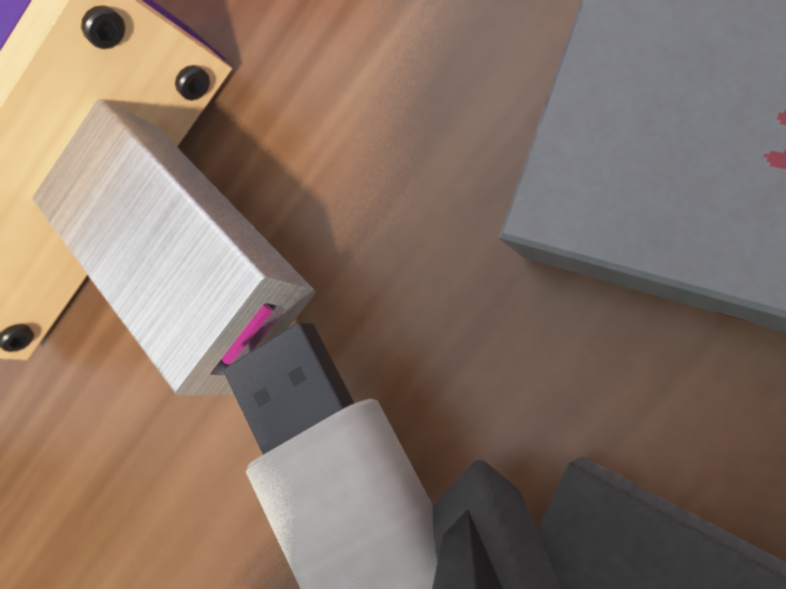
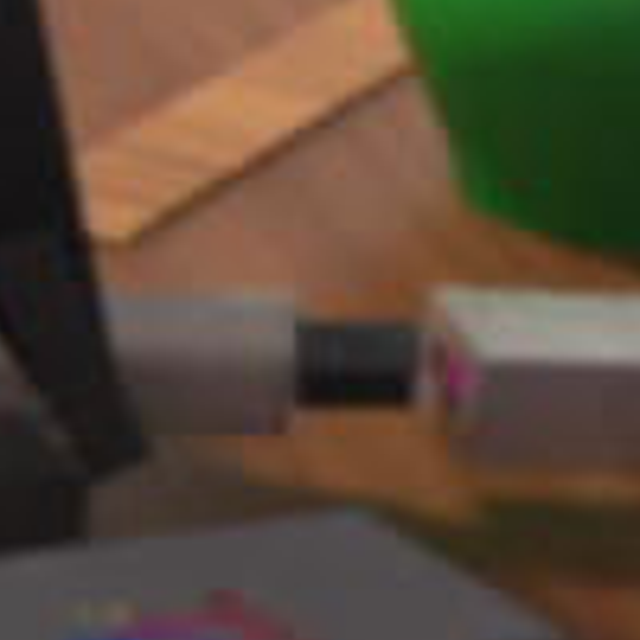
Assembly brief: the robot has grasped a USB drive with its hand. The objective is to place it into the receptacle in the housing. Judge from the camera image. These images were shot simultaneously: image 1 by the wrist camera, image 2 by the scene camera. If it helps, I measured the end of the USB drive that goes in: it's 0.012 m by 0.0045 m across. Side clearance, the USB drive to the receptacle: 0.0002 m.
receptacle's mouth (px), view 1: [248, 340]
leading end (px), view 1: [267, 345]
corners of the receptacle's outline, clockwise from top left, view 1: [264, 302], [286, 307], [233, 375], [208, 374]
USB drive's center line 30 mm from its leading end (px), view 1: [379, 570]
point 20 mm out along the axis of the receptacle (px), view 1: [343, 452]
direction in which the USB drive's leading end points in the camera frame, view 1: [-0.47, -0.86, 0.20]
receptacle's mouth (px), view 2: [446, 375]
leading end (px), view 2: [417, 365]
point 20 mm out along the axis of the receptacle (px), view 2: [250, 367]
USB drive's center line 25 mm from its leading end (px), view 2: [163, 361]
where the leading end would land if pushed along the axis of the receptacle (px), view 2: [455, 366]
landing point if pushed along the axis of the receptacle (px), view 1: [250, 325]
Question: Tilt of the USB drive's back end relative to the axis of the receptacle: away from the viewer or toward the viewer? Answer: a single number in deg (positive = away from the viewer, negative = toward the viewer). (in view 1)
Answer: 16
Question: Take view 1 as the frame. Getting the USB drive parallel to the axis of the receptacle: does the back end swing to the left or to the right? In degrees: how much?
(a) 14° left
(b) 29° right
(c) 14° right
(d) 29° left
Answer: c
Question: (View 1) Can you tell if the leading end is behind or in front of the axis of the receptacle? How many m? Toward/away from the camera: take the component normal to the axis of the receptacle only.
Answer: in front, 0.0027 m
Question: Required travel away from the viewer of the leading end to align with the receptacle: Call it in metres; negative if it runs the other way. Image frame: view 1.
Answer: 0.0027
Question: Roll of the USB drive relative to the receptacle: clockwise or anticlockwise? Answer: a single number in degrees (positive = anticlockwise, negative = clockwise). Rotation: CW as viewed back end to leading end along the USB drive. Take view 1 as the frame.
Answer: -4
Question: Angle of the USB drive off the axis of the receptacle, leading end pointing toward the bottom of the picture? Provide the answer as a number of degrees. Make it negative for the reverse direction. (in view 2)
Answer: -2
